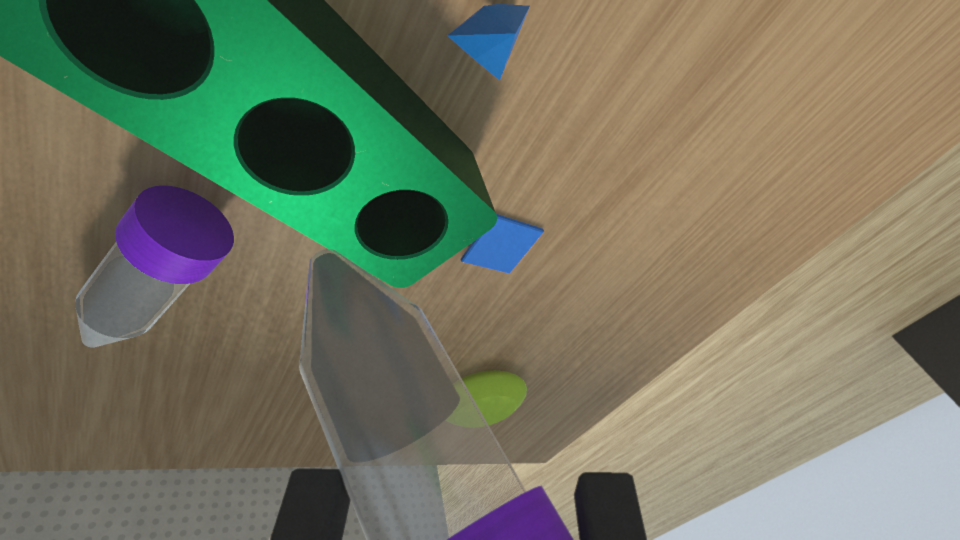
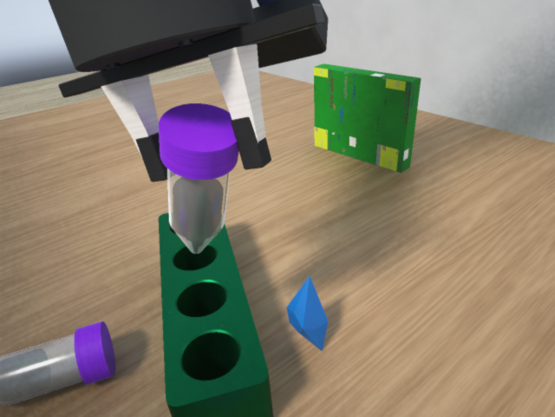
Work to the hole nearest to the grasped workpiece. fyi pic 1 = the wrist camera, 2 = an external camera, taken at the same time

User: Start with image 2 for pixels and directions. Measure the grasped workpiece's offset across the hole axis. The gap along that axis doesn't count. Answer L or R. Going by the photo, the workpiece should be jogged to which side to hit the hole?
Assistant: L
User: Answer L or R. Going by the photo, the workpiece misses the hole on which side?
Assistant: R
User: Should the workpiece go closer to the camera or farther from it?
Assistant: Farther
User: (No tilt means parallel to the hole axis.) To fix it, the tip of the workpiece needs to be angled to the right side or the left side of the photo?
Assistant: It needs to be angled to the right side.
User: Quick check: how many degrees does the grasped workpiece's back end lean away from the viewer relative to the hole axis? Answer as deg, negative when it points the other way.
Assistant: -17
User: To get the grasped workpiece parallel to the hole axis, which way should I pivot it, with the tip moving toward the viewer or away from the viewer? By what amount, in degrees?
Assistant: 17° toward
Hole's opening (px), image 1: (296,150)
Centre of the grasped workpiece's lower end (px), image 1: (324,259)
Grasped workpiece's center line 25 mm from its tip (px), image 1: (368,350)
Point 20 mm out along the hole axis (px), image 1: (295,197)
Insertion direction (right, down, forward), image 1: [-0.23, -0.73, 0.65]
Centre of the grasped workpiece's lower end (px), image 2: (196,248)
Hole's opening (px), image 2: (201,297)
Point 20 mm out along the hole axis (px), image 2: (195,271)
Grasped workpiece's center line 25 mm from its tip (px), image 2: (197,216)
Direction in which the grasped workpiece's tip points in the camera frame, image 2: [-0.17, 0.69, 0.71]
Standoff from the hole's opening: 39.1 mm
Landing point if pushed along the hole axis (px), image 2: (207,303)
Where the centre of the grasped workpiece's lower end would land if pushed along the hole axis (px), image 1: (321,157)
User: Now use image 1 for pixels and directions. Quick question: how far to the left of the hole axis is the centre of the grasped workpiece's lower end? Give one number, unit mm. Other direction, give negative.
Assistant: -6.4
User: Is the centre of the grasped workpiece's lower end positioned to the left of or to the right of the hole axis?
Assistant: Right
